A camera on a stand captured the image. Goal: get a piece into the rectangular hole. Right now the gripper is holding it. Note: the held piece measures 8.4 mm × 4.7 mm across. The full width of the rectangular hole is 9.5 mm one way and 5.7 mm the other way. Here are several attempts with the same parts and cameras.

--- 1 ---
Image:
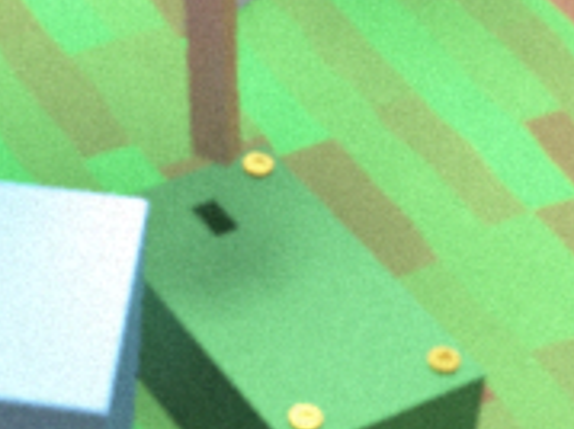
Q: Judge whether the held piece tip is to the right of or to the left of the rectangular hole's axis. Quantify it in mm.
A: 1 mm left
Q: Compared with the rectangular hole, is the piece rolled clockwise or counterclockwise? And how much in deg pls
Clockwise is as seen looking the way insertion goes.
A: 24° counterclockwise
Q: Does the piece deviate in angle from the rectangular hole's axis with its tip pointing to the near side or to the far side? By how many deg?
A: 1° to the far side
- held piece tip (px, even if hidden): [216, 156]

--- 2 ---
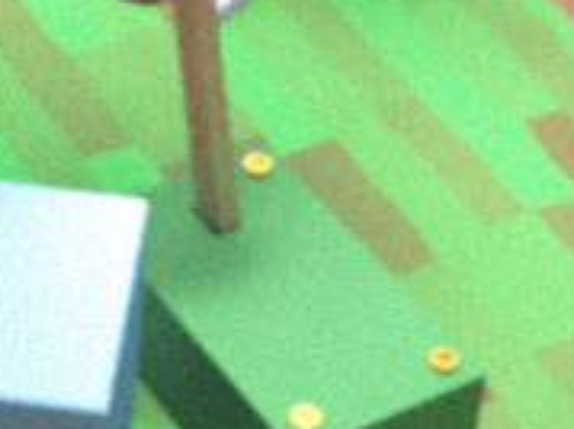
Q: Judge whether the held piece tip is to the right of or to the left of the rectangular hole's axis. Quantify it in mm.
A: 1 mm right
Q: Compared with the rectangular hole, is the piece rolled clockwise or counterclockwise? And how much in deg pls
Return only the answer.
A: 1° clockwise
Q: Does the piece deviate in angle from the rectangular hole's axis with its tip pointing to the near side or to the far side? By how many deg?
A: 3° to the near side
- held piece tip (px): [219, 219]

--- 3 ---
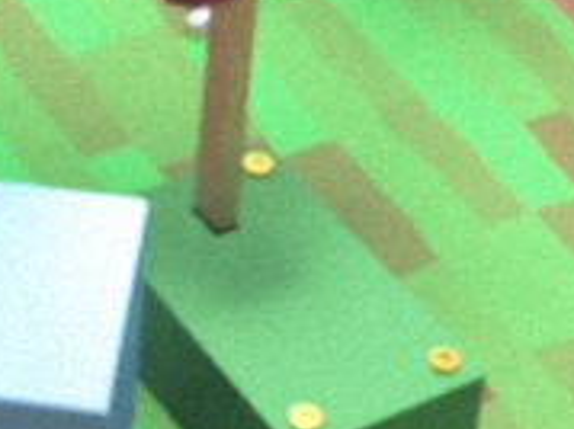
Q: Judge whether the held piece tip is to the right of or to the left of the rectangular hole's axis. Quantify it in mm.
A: 0 mm
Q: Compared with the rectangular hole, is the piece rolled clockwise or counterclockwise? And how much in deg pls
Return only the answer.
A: 0°
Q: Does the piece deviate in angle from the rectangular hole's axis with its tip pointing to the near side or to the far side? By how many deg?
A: 0°
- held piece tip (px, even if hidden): [215, 214]

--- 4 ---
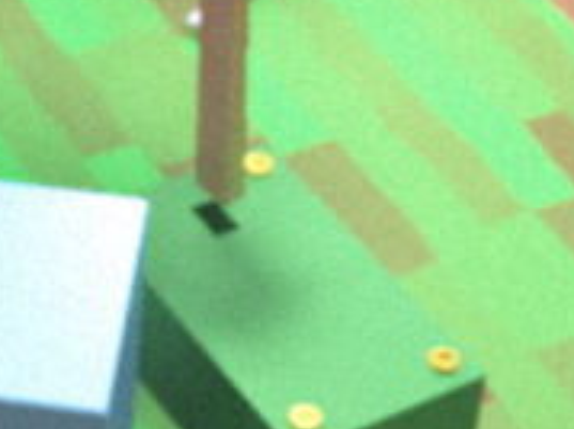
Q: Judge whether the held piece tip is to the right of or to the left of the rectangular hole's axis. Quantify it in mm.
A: 0 mm
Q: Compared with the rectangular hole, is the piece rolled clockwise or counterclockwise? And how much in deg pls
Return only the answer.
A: 11° counterclockwise
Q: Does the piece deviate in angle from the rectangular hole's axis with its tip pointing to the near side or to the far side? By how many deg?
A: 2° to the far side
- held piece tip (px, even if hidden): [220, 192]
